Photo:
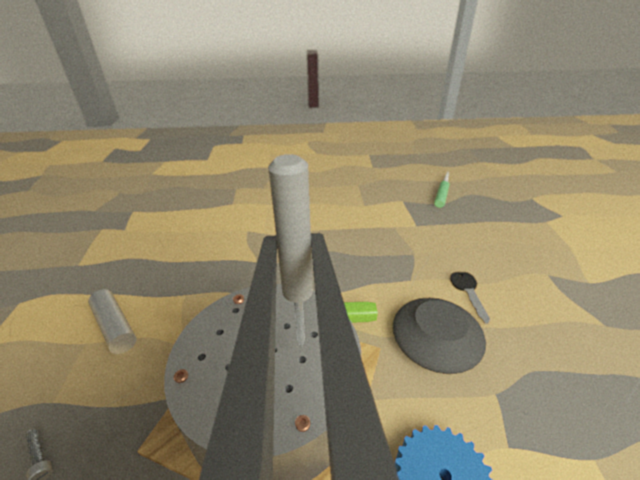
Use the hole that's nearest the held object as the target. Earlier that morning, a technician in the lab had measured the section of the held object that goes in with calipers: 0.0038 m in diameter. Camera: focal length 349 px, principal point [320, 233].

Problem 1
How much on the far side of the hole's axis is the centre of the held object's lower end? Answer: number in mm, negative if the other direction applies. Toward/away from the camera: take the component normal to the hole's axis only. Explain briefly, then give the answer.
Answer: Tip at [301, 346], hole at [302, 359]
Gap along the axis ≈ 9.6 mm
Pushed straight in, it lands at [302, 358]
Its miss has a component of 1.6 px to the far side
Scale that way ≈ 1.78 px/mm
Offset = 1.6 / 1.78 = 0.9 mm
Answer: +0.9
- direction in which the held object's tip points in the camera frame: [0.01, 0.80, 0.60]
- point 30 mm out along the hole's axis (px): [299, 320]
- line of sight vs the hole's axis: 34°
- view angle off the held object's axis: 36°
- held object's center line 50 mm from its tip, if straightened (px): [295, 269]
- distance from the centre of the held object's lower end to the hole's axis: 0.9 mm
